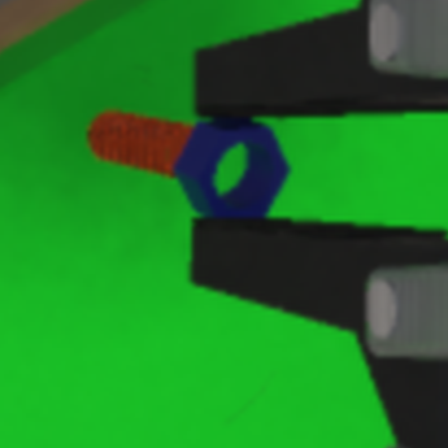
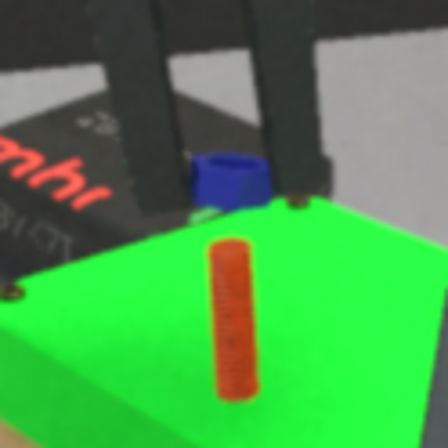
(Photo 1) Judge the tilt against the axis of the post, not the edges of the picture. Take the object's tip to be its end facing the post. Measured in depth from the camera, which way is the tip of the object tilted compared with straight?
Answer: Toward the camera
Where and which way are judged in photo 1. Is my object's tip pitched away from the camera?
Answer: No.
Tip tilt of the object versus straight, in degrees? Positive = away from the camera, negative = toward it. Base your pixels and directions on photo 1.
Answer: -6°
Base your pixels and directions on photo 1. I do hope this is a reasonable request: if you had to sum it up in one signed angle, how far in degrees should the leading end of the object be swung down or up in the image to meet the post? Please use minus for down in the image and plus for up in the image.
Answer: -8°
